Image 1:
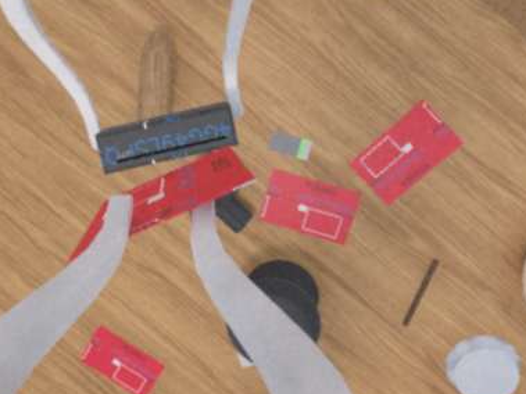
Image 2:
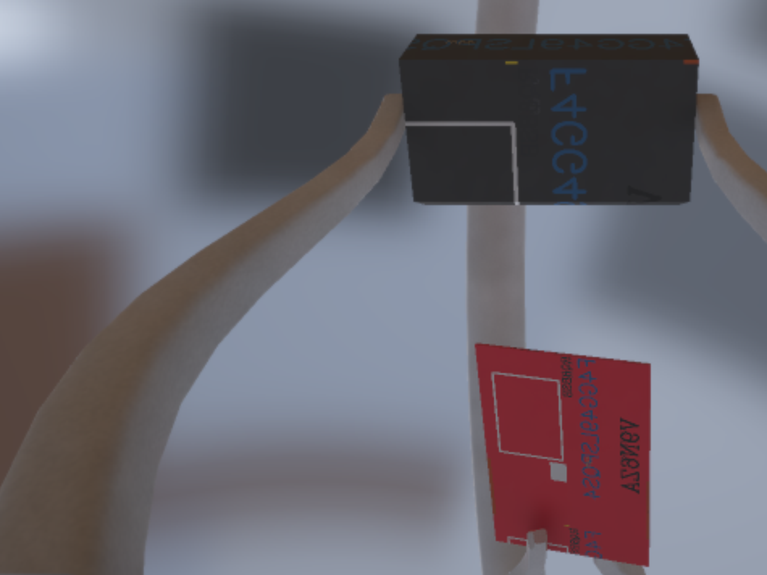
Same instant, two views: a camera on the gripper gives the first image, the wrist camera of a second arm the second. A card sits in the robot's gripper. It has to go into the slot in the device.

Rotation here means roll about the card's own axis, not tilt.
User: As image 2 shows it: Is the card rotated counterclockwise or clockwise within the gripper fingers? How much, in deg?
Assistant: 26 degrees clockwise
